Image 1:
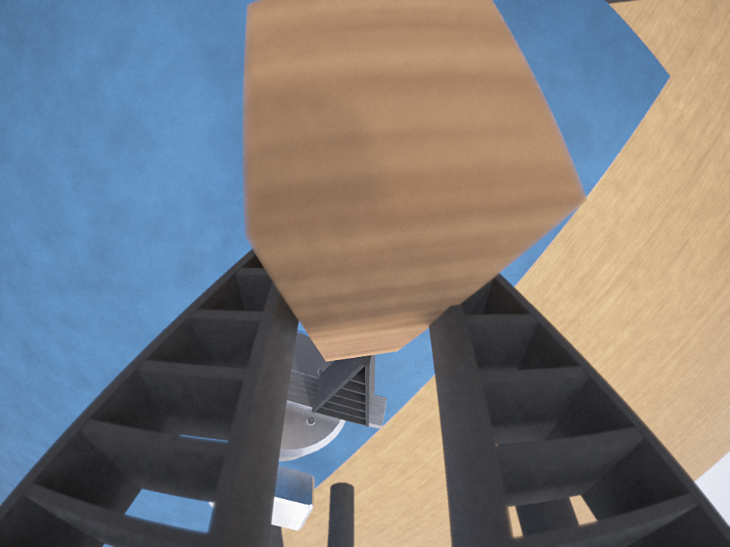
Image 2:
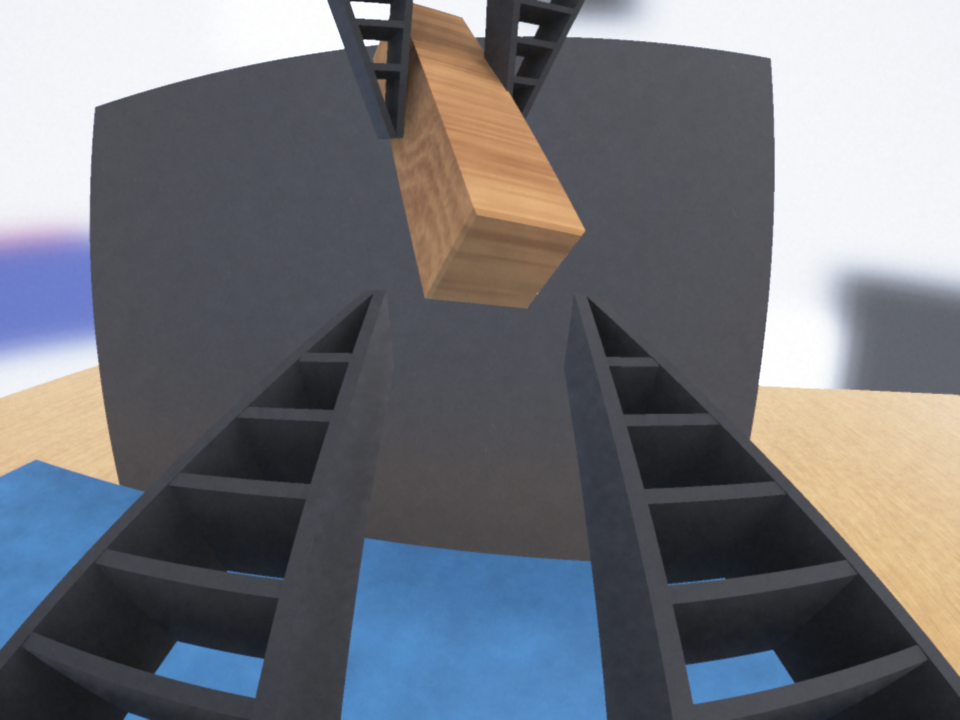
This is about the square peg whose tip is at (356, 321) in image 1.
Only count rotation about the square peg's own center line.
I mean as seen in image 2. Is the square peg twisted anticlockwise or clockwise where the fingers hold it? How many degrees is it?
Clockwise, 9°
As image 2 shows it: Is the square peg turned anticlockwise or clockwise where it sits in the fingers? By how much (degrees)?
Clockwise, 9°
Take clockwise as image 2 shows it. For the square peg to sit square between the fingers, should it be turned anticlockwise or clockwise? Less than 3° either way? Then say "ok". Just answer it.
Anticlockwise
